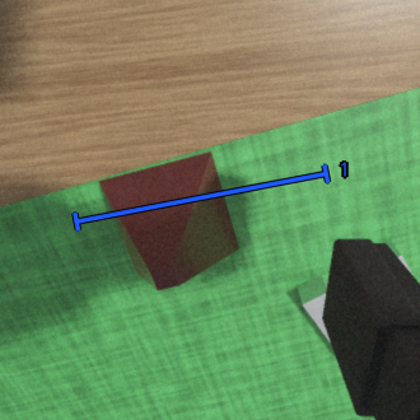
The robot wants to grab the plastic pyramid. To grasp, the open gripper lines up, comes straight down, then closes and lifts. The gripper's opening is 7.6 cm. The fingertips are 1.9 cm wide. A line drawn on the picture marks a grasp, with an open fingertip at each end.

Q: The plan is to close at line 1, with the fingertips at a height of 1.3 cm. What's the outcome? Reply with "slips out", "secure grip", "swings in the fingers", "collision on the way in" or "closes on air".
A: secure grip
